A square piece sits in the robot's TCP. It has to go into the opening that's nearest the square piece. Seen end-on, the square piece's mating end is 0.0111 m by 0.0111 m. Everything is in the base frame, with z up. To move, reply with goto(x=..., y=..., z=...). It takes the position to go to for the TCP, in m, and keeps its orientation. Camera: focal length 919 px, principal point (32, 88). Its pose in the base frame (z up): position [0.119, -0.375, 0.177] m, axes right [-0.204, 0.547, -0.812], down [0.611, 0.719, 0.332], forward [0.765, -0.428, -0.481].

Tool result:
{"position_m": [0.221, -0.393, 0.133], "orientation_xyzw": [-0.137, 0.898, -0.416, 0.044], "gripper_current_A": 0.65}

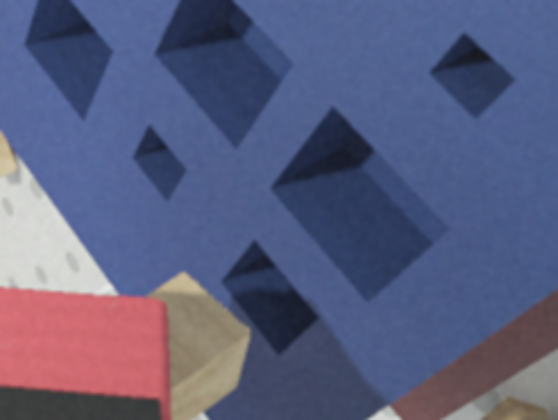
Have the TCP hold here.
goto(x=0.221, y=-0.393, z=0.133)
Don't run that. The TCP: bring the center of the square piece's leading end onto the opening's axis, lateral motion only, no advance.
goto(x=0.226, y=-0.393, z=0.133)
